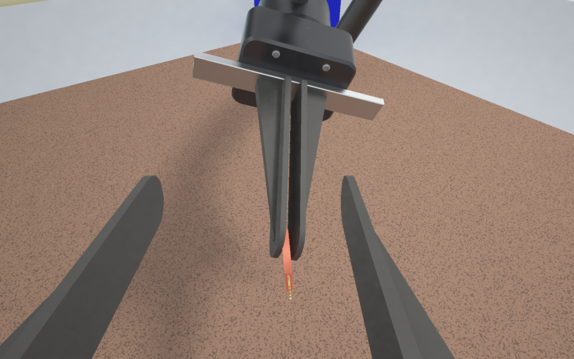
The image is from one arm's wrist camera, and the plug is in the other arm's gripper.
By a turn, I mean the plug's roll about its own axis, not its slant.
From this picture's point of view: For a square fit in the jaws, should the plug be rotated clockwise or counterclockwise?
clockwise
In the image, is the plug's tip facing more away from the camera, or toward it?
toward
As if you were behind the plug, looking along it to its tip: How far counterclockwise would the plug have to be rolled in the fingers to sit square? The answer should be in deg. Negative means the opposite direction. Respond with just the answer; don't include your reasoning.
19
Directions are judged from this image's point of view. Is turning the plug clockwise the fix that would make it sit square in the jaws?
yes
